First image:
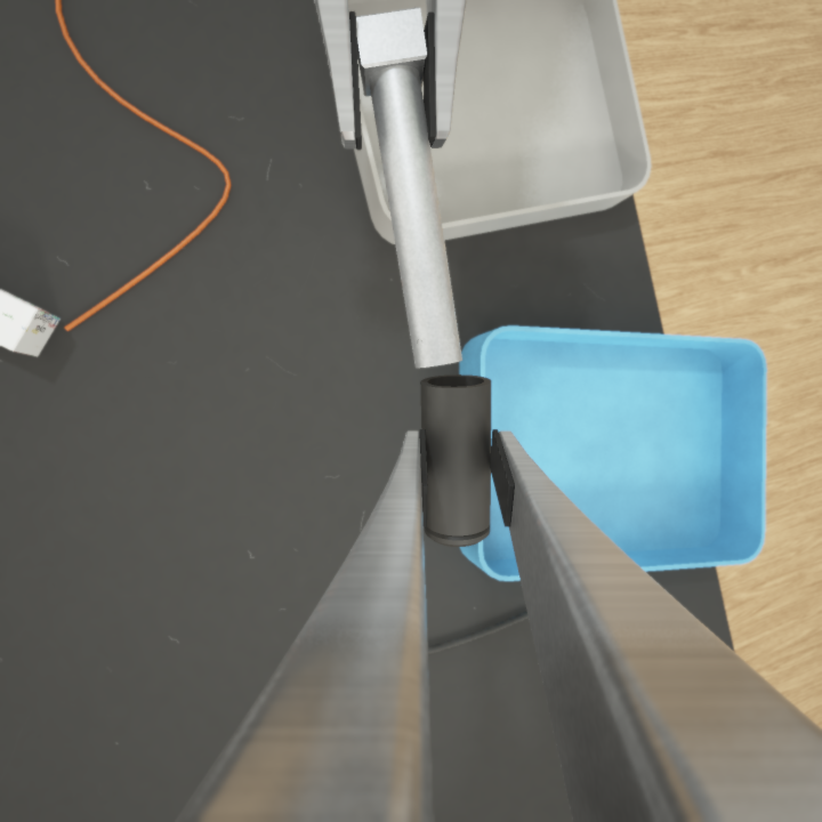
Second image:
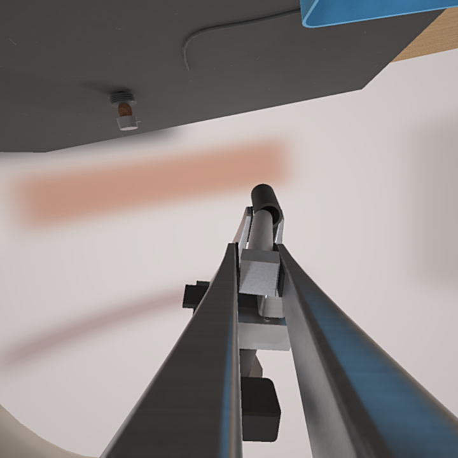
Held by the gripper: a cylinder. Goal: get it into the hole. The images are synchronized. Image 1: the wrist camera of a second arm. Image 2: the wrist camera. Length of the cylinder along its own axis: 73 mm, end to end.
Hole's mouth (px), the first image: x=455, y=381
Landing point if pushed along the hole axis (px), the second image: x=261, y=216
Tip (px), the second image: x=262, y=219
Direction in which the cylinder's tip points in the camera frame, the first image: [0.16, 0.98, 0.13]
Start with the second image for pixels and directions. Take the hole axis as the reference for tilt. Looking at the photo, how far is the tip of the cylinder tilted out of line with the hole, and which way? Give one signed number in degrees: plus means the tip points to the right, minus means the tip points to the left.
4.7°
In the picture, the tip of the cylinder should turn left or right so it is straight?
left
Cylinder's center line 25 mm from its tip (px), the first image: x=422, y=256
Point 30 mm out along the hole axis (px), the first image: x=454, y=250
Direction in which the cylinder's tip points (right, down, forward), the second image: [0.13, -0.32, 0.94]
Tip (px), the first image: x=438, y=364
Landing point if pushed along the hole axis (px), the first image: x=439, y=382
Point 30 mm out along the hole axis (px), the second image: x=275, y=239
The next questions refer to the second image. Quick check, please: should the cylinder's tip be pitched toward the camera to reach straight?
Yes
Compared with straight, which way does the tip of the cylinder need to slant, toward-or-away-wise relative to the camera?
Toward the camera
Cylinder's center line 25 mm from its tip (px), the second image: x=261, y=233
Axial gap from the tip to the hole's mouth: 4.3 mm
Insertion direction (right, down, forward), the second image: [0.01, -0.43, 0.90]
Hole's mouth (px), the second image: x=268, y=216
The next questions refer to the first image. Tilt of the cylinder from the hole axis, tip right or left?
Right
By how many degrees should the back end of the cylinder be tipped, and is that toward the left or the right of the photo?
8.0°, toward the right.
